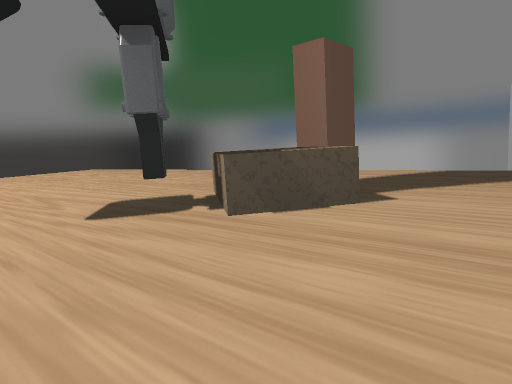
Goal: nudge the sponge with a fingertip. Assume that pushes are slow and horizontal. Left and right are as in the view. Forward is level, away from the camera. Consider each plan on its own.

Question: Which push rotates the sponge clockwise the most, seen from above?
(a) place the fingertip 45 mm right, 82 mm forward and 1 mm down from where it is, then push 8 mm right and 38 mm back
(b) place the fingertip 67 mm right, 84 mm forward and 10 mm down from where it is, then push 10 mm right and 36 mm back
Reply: (b)
